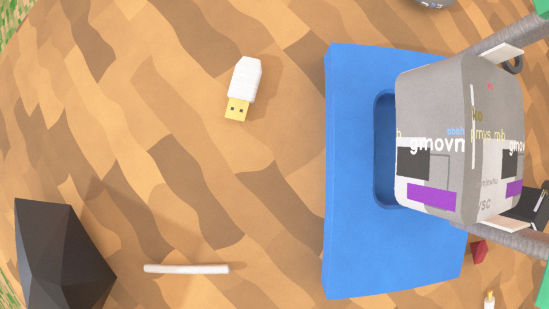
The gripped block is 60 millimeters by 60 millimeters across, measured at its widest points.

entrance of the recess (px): (425, 149)
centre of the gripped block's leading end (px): (439, 139)
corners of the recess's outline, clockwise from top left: (375, 91), (462, 99), (461, 199), (375, 207)
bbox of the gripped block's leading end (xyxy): [392, 69, 467, 208]
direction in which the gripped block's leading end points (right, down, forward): [-0.25, -0.04, 0.97]
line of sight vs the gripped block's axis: 51.0°
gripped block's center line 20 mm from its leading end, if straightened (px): (465, 138)
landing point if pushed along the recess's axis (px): (421, 140)

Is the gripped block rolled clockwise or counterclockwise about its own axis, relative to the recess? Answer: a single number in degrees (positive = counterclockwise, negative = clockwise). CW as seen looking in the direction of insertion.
0.0

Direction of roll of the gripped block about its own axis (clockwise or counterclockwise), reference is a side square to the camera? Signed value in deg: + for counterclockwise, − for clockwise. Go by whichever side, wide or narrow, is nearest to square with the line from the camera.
-1.1

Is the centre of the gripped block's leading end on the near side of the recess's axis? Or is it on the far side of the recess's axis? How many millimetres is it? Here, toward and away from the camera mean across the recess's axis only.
near side, 2.7 mm

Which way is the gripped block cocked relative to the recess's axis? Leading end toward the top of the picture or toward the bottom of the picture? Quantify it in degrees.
up, 1.2°

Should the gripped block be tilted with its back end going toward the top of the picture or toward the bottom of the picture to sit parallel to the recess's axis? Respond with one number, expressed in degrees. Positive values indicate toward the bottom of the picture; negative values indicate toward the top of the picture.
-1.2

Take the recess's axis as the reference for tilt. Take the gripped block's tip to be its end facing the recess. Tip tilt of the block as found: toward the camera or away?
As found, the tip is tilted 14.6° toward the camera.

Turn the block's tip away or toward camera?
away
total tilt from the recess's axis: 14.7°
